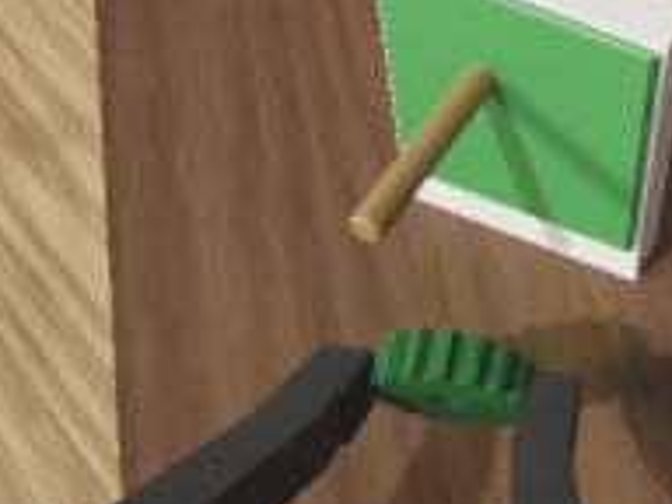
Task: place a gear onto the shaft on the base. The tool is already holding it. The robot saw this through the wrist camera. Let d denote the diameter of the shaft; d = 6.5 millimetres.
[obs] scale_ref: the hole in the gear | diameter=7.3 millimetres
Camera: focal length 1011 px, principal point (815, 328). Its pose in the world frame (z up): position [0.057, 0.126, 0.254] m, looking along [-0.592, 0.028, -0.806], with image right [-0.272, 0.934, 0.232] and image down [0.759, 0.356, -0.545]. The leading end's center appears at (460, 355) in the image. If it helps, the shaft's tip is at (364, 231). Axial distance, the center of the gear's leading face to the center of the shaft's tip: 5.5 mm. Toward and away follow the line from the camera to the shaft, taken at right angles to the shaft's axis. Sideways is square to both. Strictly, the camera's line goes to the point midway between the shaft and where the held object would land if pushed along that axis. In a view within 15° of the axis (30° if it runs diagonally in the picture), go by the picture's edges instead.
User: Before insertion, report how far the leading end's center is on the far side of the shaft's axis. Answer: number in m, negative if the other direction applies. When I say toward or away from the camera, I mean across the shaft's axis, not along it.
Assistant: +0.012

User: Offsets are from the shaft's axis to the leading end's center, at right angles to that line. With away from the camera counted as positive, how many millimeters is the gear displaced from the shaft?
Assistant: 12 mm

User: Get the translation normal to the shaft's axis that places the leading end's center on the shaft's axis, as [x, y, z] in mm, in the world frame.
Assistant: [0.0, -20.0, 21.1]

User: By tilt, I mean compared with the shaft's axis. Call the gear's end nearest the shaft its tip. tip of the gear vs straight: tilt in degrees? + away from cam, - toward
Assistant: -5°

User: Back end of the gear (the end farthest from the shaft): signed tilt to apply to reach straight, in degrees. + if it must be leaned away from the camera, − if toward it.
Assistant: -5°

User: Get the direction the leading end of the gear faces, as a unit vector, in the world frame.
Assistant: [-0.95, -0.25, 0.20]

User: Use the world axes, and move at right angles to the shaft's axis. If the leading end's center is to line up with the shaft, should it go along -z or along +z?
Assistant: +z

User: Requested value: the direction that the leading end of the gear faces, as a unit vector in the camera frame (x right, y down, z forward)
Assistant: [0.07, -0.92, 0.40]

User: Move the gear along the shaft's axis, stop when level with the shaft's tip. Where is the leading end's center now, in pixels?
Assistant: (473, 334)

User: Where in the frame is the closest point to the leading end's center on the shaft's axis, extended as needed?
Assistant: (347, 253)

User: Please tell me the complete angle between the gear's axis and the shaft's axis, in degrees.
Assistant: 19
